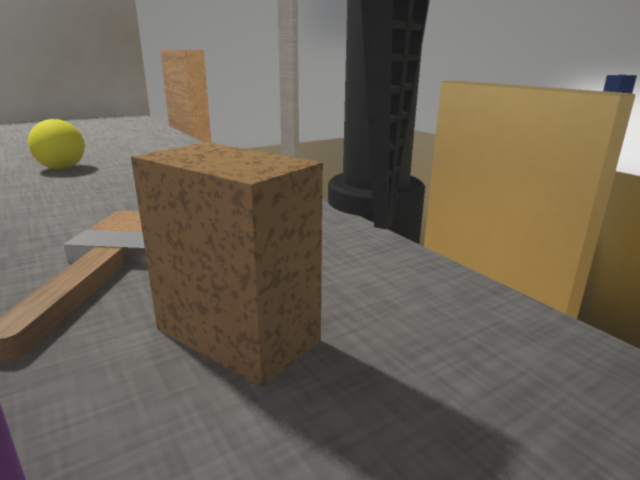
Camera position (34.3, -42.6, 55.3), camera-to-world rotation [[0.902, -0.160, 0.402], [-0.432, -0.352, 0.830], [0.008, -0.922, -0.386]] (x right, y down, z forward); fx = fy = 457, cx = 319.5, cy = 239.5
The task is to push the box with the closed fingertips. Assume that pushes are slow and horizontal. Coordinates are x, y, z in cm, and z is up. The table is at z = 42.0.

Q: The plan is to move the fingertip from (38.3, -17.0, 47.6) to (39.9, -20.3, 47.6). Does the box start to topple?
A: No
